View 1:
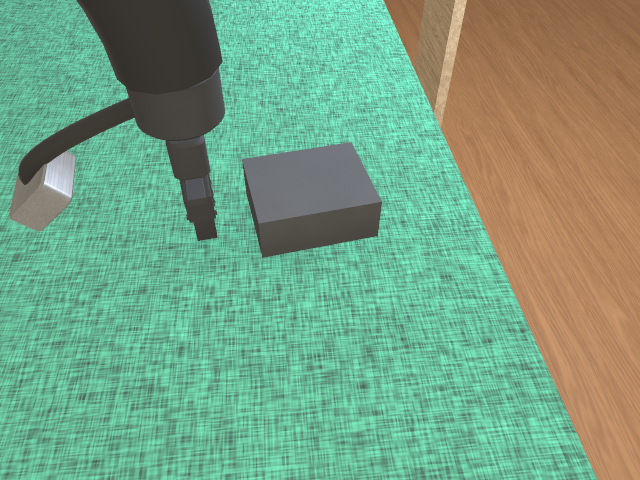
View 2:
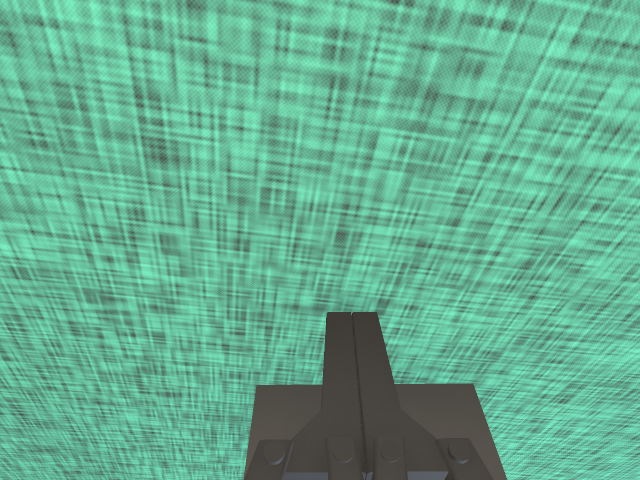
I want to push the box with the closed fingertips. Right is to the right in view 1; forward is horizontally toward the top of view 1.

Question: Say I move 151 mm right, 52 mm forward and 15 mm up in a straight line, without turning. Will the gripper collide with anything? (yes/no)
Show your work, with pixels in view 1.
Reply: Path of the gripper's tip: (206, 233) to (371, 183)
Height above the table: 6 mm to 22 mm
After 33 mm, a finger hits the box at (247, 181).
Answer: yes
